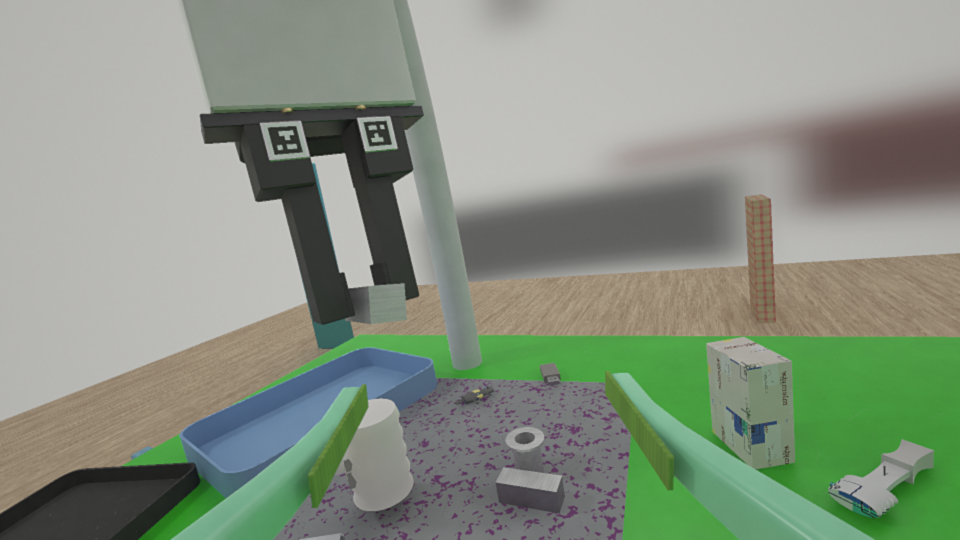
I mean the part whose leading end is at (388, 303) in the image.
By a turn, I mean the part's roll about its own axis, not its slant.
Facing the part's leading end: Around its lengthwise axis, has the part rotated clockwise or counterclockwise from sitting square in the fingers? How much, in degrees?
clockwise, 11 degrees
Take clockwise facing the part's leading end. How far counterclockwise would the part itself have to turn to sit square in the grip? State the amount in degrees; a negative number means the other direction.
11
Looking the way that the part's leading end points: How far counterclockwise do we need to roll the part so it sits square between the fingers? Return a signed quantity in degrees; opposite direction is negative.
-11
